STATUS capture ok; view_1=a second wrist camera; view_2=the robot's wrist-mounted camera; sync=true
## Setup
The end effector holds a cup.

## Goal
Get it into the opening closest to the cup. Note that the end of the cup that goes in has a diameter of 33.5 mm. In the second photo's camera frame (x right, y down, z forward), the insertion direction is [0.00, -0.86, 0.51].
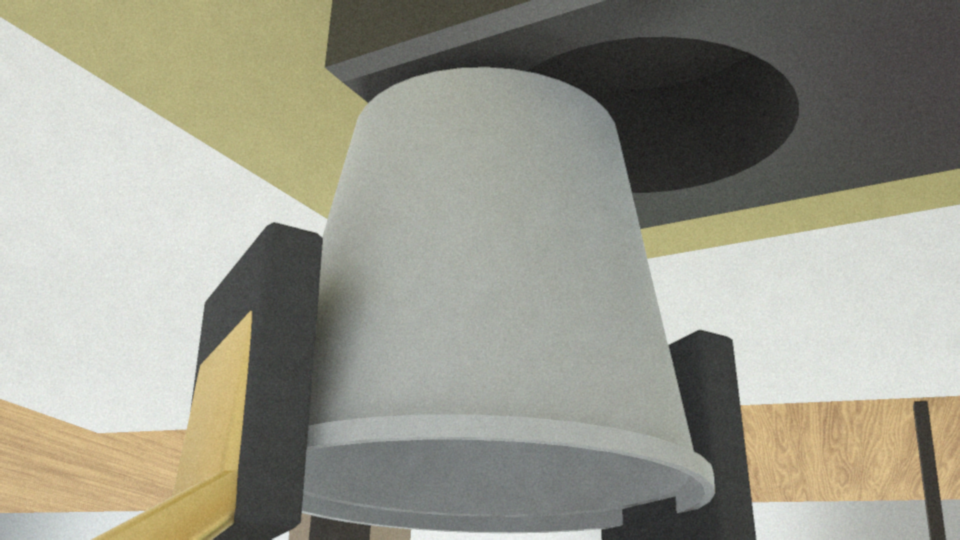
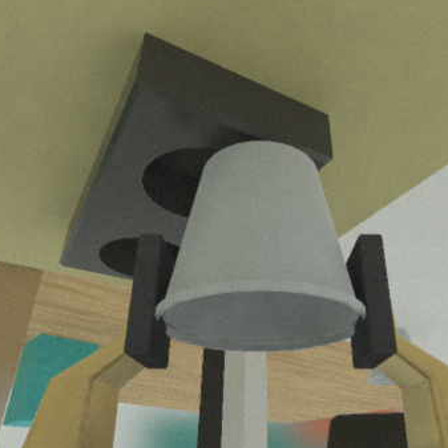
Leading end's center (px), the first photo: (485, 144)
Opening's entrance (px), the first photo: (642, 125)
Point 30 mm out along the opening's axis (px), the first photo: (648, 347)
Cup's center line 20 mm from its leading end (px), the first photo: (481, 288)
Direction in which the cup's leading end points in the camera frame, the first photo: [0.03, -0.92, 0.40]
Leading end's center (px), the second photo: (260, 178)
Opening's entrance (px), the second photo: (204, 188)
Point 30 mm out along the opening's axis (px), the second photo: (198, 274)
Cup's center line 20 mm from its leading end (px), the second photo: (260, 238)
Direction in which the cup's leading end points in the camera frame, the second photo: [0.00, -0.88, 0.48]
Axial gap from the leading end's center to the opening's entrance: 3.6 mm
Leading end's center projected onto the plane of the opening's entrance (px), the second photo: (260, 168)
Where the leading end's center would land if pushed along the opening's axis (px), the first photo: (486, 119)

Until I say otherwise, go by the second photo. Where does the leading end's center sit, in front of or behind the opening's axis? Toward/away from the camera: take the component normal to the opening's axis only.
In front

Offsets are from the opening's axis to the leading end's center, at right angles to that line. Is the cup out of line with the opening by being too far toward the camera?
Yes

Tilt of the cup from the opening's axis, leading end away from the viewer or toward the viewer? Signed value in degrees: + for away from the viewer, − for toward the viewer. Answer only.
-2

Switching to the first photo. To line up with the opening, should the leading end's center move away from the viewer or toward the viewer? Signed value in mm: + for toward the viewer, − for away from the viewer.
-1.6

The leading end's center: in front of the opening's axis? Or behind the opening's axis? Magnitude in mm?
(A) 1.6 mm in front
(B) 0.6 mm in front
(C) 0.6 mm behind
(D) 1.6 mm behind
A
